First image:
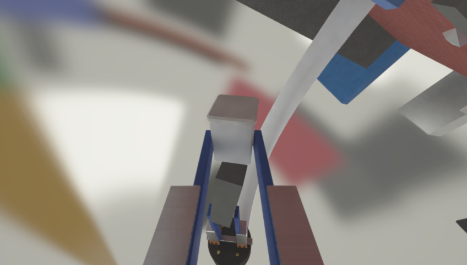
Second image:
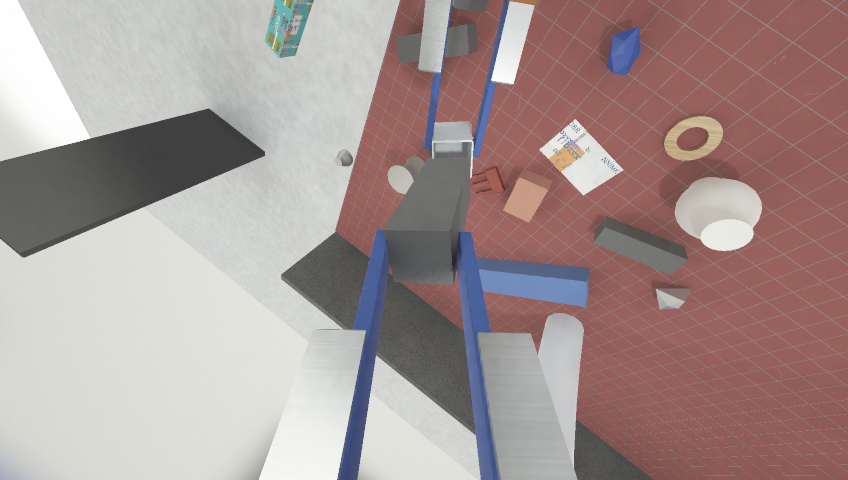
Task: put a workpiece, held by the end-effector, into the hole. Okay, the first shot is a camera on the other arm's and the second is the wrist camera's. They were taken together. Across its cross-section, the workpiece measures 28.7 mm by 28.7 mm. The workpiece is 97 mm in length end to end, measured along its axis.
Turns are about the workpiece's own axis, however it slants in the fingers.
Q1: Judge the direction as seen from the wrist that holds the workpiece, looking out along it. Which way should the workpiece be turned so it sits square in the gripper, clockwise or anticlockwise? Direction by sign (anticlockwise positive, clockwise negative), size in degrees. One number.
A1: -7
